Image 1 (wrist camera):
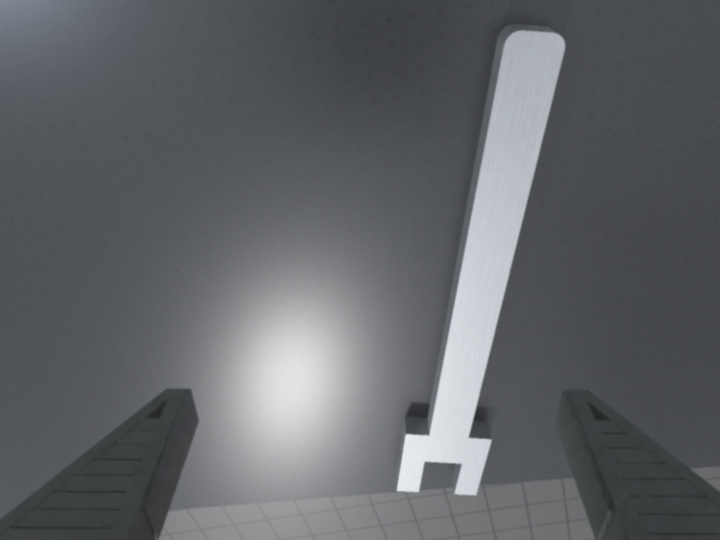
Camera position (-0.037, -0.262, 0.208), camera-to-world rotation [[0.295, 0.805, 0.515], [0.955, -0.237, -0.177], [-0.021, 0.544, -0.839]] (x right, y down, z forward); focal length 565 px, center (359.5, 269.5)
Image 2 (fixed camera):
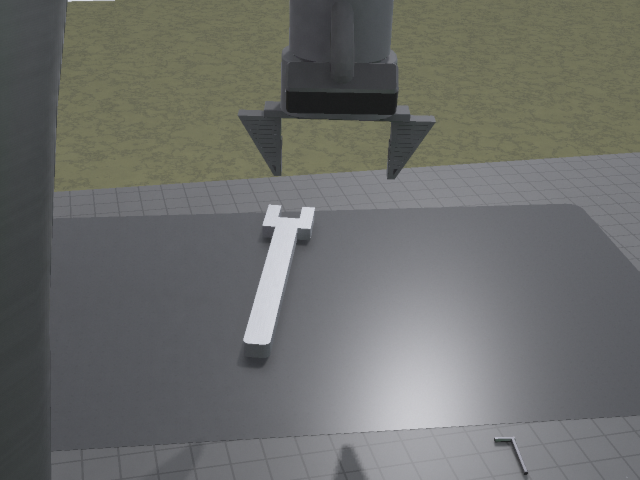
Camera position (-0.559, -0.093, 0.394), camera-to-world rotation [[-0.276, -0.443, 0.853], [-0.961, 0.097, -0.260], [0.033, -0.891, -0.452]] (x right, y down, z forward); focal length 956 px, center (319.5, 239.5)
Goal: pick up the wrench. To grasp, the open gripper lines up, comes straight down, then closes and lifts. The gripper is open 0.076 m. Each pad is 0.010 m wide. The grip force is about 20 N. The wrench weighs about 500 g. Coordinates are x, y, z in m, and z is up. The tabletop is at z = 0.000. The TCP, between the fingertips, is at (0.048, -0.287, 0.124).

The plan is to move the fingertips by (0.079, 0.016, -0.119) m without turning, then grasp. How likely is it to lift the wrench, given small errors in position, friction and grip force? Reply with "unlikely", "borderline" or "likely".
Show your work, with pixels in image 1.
Open fingertips: (373, 322) and (541, 322)
Their height above the table: 0.005 m
Way in: clear.
The fingers overlap it by 0.007 m from their tips.
Width at the pads: 0.020 m
Once gripped, the pads press on it head-on.
Weight: about 500 g
Center of mass: (467, 334), 0.006 m horizontally from the middle of where it's gripped
The pads can hold that.
Answer: likely

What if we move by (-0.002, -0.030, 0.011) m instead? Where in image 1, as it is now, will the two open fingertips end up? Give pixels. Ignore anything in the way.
(45, 467) and (420, 469)
